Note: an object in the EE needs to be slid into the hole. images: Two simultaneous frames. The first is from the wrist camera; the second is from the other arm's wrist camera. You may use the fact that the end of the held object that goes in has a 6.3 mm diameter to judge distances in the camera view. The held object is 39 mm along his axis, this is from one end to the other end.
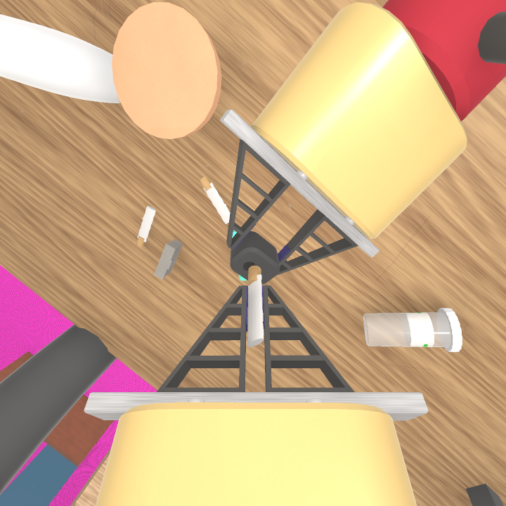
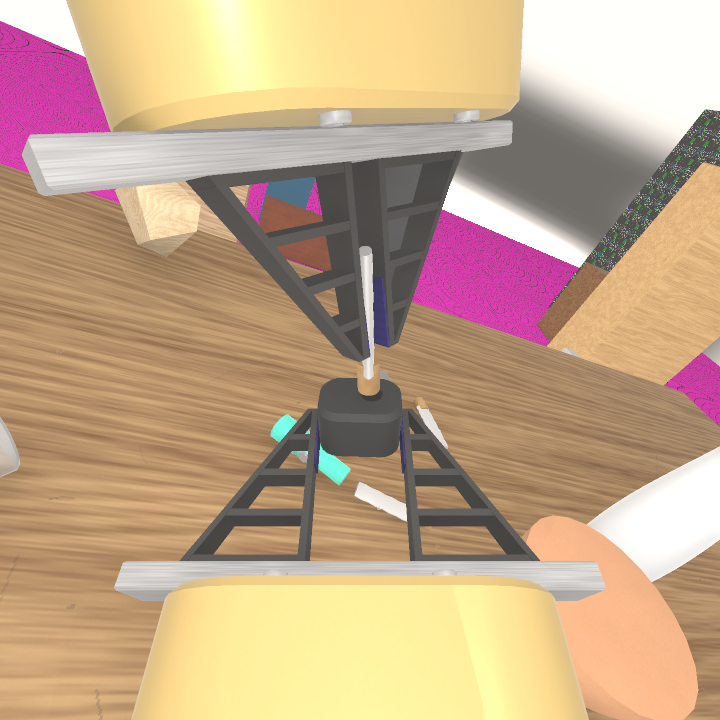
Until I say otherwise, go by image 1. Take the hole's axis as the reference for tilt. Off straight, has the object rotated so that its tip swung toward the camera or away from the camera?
Toward the camera

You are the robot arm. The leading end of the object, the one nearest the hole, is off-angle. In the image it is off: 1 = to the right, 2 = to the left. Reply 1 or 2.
1

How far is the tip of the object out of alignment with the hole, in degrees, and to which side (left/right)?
1.7 degrees, right

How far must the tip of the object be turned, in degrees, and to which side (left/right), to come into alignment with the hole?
1.7 degrees, left

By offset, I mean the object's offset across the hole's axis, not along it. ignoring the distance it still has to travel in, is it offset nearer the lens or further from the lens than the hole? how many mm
nearer the lens, 1.2 mm

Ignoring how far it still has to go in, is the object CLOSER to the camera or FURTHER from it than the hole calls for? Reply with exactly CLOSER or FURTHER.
CLOSER

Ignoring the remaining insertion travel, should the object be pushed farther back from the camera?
Yes.

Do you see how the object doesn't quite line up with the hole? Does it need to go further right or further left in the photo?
It needs to go further left.
